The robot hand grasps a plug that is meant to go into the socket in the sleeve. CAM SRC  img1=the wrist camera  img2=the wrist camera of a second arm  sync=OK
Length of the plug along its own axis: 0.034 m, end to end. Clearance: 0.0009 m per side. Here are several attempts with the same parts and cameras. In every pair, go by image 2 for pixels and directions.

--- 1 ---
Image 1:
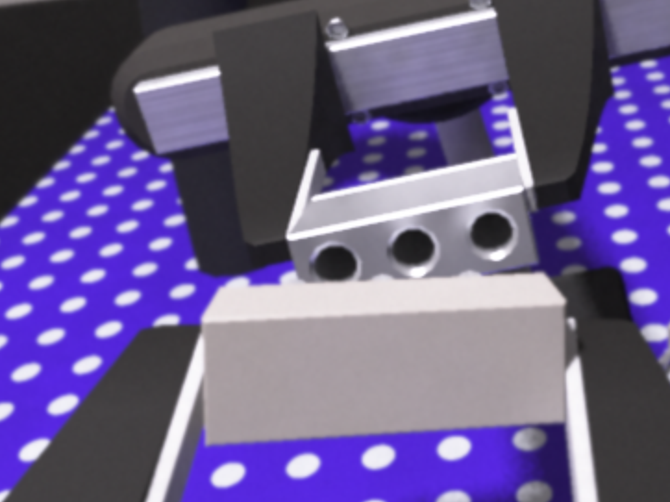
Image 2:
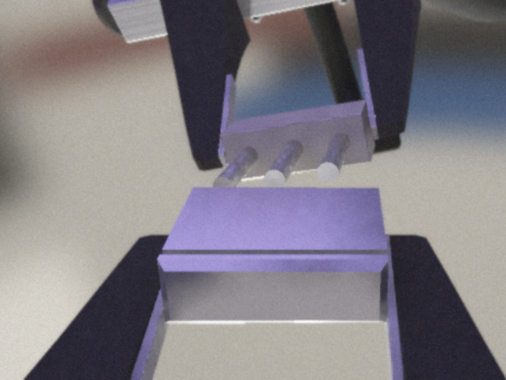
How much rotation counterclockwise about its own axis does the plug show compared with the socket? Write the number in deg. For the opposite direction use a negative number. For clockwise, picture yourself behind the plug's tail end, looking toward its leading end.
-12

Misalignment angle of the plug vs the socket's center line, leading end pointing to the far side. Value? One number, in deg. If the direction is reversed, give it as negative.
-3

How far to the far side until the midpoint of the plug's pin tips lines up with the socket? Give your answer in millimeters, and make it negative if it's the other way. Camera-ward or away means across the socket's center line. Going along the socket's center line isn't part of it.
0

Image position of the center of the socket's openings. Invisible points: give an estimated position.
(287, 213)

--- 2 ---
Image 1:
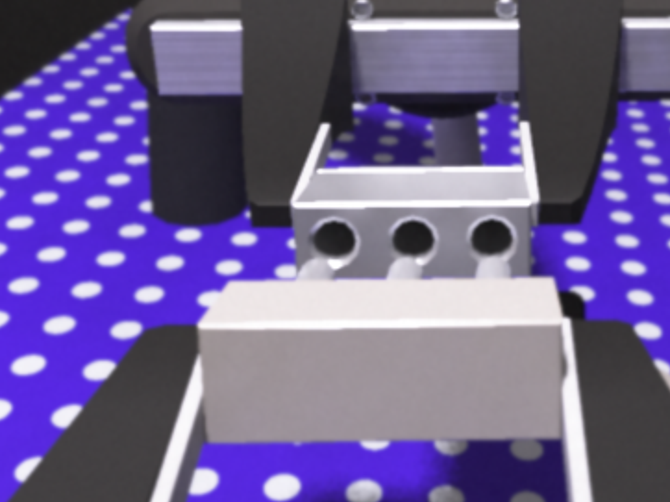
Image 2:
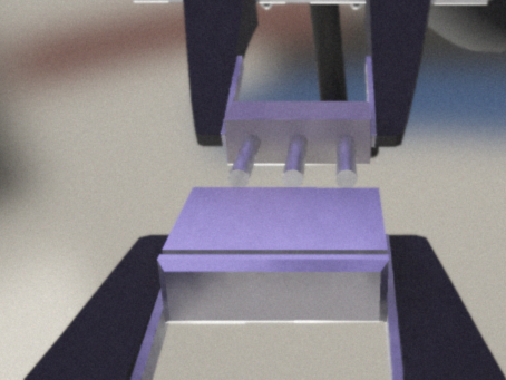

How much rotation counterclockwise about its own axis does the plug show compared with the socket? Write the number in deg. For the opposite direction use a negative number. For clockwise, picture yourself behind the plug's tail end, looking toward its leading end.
0

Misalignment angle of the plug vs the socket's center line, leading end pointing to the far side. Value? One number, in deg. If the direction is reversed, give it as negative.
0

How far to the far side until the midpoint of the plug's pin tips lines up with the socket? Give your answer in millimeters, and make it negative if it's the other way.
0

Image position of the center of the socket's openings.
(287, 213)

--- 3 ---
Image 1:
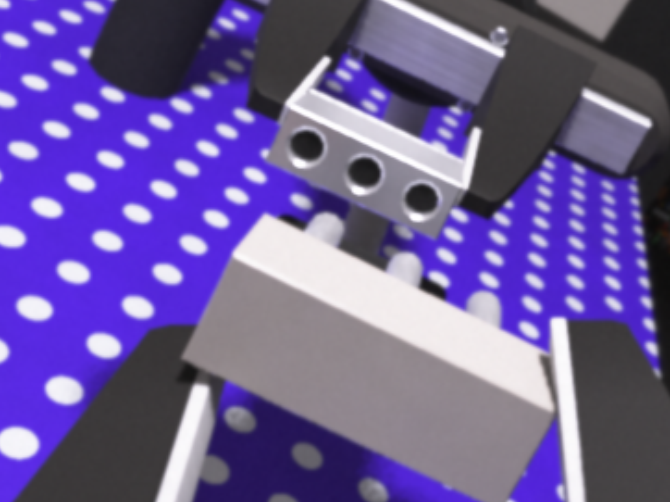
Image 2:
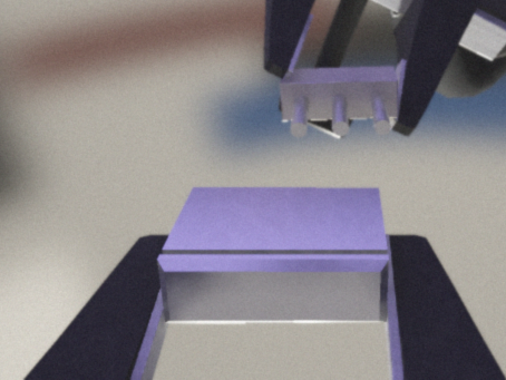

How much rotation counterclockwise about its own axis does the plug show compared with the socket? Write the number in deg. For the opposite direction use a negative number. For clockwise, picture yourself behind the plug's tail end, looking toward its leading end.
-2

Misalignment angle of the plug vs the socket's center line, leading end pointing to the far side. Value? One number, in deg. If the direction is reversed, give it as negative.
3

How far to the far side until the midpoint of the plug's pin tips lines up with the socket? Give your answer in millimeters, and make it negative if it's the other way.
-2

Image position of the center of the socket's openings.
(287, 213)

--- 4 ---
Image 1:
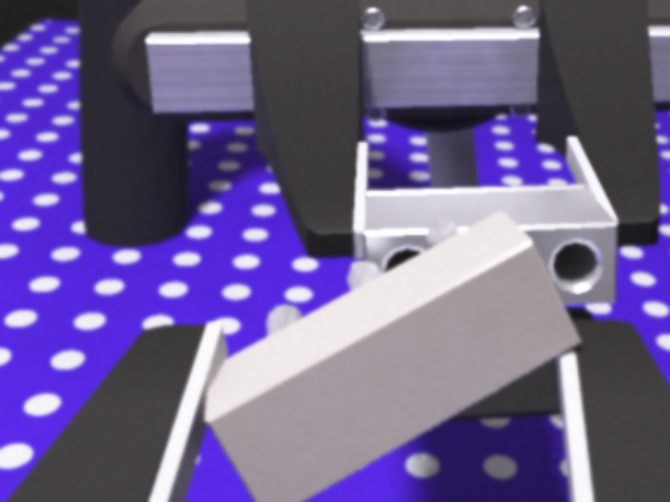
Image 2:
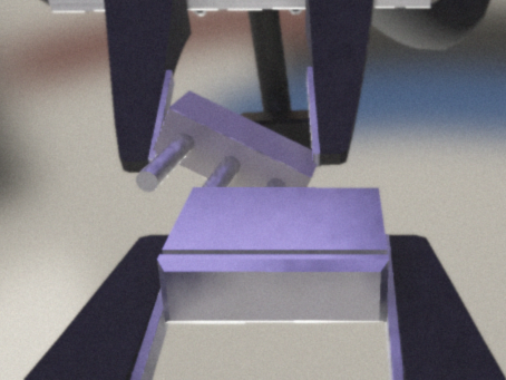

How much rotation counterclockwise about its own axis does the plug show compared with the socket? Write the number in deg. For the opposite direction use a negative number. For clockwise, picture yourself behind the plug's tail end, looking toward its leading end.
25

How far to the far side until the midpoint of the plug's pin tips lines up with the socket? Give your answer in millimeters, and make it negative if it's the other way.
-6

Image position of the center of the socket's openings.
(287, 213)

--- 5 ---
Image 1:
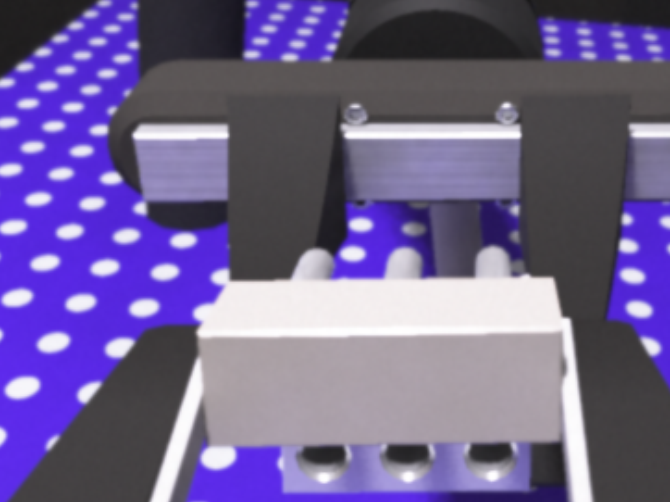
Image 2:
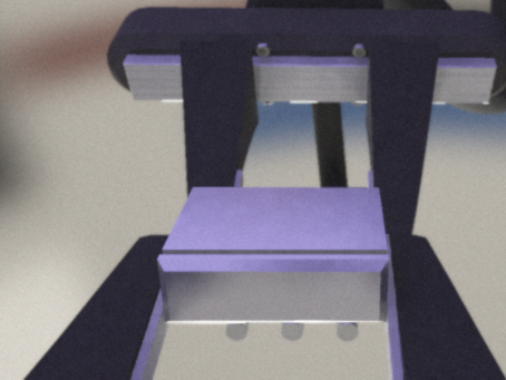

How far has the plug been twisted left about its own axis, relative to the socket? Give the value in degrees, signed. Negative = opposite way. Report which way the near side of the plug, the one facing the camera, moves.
0

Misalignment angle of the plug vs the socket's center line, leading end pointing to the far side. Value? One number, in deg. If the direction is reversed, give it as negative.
0

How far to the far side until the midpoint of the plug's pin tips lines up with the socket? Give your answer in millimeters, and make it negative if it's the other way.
-29

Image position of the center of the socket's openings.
(287, 213)

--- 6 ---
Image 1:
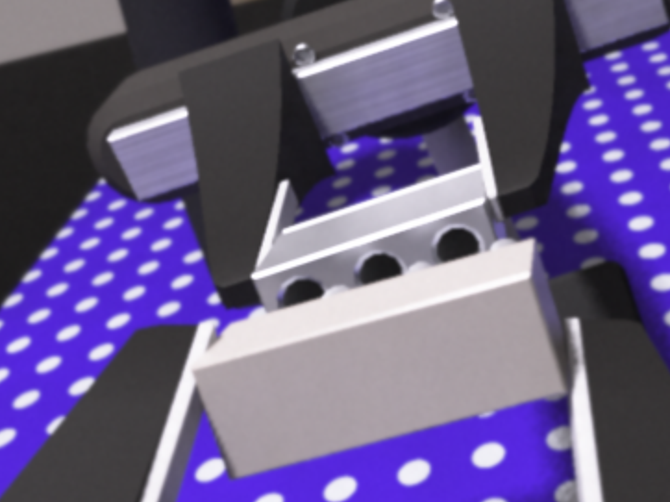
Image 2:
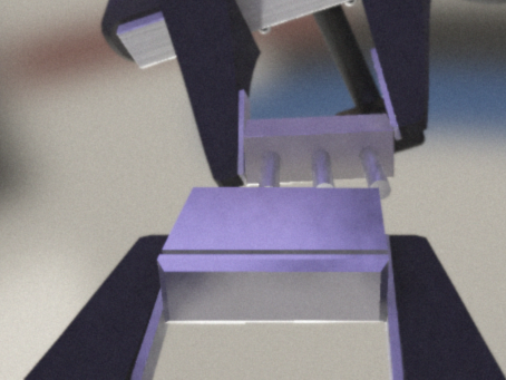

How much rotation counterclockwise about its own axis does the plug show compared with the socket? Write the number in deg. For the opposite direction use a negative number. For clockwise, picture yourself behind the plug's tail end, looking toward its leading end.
-1

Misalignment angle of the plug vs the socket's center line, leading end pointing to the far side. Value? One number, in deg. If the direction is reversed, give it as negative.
-4

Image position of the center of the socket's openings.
(287, 213)
